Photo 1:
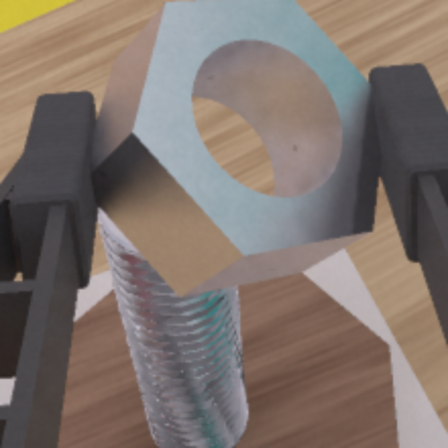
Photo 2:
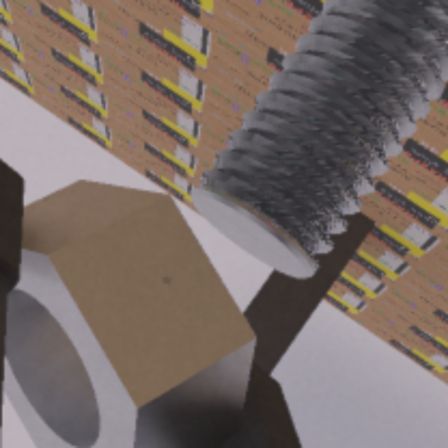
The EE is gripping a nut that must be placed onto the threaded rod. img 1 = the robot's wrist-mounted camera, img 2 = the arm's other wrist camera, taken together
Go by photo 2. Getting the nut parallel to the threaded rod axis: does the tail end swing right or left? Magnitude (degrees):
right, 22°
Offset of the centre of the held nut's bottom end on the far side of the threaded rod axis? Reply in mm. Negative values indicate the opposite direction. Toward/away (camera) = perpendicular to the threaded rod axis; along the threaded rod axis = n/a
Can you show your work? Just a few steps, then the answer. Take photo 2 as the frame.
Photo 2: leading end at (159, 306), threaded rod at (248, 236)
Photo 1: leading end at (206, 168), threaded rod at (162, 196)
Let g be the gap along the axis, d the offset away from photo 2's camera, and s the offset to the right in photo 2
s ≈ -4.0 mm
In photo 2 it looks 13.2 mm out along the axis: 0.98 g + 0.21 d = 13.2
In photo 1 it looks 2.7 mm out along the axis: 0.57 g + 0.79 d - 0.23 s = 2.7
Solving: g = 15.4 mm, d = -8.8 mm
Final answer: -8.8
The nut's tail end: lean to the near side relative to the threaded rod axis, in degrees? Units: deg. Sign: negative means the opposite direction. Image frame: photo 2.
24
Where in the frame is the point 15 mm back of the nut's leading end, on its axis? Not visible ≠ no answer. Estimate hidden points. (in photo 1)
(261, 122)
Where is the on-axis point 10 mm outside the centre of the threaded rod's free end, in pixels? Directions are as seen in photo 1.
(155, 155)
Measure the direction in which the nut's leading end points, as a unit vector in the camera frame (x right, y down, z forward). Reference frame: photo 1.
[-0.44, 0.43, 0.79]
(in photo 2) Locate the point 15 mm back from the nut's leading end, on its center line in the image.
(60, 361)
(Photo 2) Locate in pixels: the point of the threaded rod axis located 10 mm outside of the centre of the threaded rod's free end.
(204, 298)
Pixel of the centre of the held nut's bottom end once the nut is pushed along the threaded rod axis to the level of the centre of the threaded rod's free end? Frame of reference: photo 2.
(231, 206)
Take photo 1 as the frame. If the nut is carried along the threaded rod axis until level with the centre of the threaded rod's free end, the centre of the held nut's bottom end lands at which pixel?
(213, 231)
